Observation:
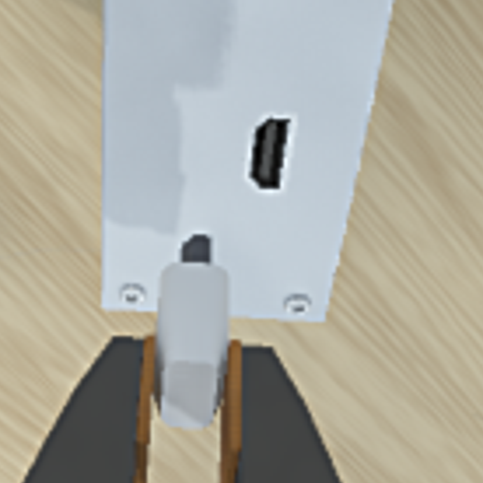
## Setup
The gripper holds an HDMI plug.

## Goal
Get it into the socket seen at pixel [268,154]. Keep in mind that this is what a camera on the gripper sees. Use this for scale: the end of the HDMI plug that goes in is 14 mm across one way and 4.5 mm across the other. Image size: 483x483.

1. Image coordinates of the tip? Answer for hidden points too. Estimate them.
(194, 269)
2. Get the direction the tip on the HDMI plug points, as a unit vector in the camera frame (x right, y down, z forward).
[0.06, -0.69, 0.72]
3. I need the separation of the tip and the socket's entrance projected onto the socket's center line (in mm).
12
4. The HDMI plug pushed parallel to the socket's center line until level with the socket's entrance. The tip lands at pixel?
(195, 217)
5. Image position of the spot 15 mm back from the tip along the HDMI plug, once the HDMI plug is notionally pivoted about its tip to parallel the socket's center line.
(191, 344)
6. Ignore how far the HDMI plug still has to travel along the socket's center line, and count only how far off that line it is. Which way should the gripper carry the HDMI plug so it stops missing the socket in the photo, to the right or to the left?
It should carry it to the right.
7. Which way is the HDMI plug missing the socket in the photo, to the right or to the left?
It's missing it to the left.
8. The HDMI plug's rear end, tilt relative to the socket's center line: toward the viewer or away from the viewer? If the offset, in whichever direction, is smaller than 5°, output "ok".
toward
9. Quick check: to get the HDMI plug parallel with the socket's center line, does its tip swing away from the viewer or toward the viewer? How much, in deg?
8.7° toward
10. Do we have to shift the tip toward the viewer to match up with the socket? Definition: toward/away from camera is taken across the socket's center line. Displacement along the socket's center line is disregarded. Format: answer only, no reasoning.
yes
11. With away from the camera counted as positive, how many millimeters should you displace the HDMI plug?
-14 mm
